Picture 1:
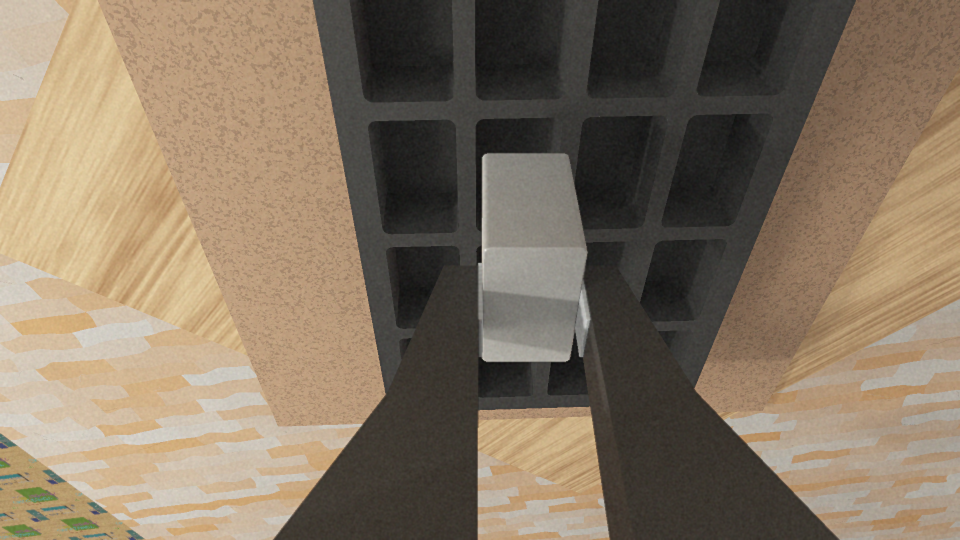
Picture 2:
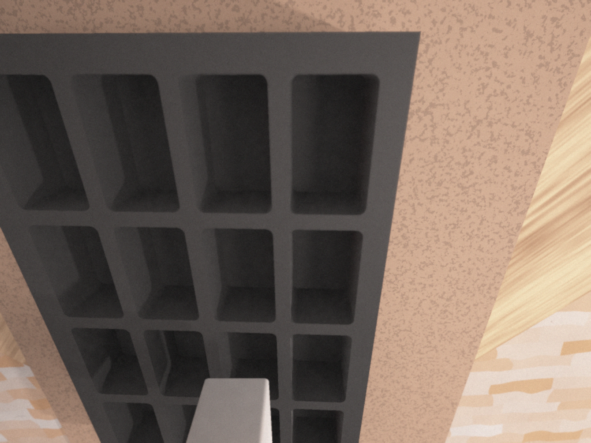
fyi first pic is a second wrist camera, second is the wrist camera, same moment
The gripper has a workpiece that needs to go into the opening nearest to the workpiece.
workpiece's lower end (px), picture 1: (522, 212)
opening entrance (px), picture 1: (516, 179)
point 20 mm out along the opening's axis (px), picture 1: (523, 232)
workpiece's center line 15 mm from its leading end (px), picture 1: (526, 258)
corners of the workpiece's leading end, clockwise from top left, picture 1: (482, 152), (569, 152), (556, 263), (482, 263)
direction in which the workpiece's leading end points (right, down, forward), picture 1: [0.00, -0.69, 0.73]
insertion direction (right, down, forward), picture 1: [-0.04, -0.69, 0.72]
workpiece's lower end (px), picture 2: (240, 412)
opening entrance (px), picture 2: (249, 368)
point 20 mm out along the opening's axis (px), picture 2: (236, 429)
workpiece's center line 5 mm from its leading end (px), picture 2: (237, 430)
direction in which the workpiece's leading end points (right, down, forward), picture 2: [0.00, -0.43, 0.90]
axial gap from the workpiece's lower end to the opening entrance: 14.5 mm
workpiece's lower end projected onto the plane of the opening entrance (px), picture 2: (249, 370)
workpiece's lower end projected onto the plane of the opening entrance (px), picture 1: (516, 175)
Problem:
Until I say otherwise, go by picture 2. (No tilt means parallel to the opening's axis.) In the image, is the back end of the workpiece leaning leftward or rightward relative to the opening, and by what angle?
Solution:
Rightward, 2°
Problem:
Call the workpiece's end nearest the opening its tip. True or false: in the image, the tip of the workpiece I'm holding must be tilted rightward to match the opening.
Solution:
True
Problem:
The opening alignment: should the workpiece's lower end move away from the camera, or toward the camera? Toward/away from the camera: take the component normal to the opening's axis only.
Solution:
toward
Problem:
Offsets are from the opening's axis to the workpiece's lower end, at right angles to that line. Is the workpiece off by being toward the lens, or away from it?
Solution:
Away from the lens, 1.1 mm.
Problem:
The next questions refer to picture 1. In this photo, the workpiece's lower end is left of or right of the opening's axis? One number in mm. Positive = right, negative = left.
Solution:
0.3
